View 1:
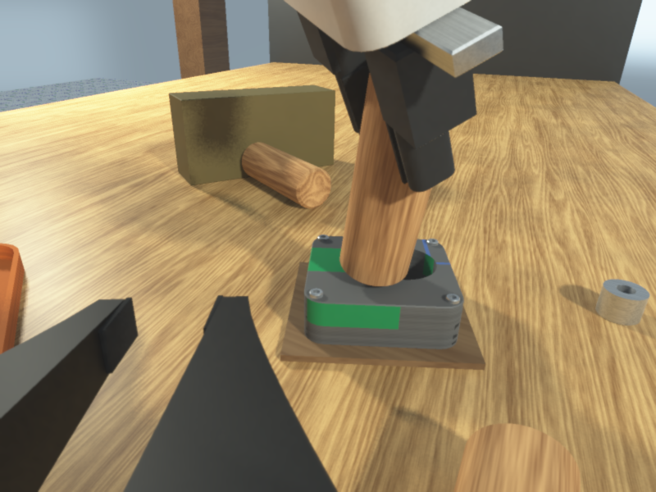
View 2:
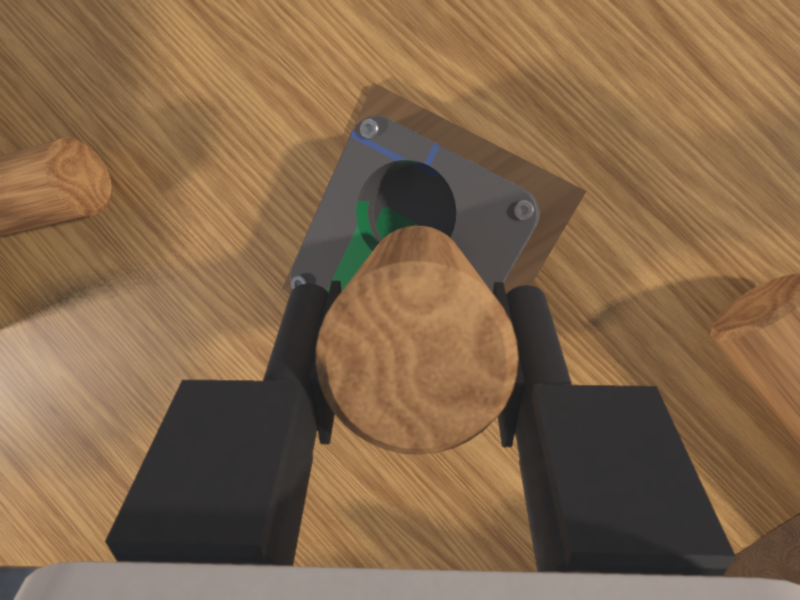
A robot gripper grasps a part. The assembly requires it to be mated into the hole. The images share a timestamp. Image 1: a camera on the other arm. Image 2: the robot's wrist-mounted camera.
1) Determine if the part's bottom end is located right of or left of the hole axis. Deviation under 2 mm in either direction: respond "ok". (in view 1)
left

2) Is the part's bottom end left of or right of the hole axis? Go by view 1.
left

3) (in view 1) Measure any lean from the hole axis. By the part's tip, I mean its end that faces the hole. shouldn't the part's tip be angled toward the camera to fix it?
yes

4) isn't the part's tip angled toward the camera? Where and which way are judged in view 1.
no

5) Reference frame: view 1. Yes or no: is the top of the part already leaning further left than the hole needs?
no

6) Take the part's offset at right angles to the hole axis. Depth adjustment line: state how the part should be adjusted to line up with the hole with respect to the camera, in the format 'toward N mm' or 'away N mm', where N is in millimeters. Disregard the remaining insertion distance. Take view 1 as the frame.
away 15 mm

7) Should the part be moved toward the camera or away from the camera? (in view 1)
away from the camera
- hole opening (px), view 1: (401, 262)
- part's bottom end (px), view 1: (373, 265)
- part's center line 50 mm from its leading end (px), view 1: (394, 168)
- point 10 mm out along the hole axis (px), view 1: (403, 243)
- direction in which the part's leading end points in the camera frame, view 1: [-0.11, 0.77, 0.63]
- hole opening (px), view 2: (404, 213)
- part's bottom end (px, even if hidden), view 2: (417, 274)
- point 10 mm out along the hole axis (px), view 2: (396, 213)
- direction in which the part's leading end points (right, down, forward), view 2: [0.03, -0.19, 0.98]
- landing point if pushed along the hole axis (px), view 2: (420, 272)
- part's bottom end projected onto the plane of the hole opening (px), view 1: (372, 275)

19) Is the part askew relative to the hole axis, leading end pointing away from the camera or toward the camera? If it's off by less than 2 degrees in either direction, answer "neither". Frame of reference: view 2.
away

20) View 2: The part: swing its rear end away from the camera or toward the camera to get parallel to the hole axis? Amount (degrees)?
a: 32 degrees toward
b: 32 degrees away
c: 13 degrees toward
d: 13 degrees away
d
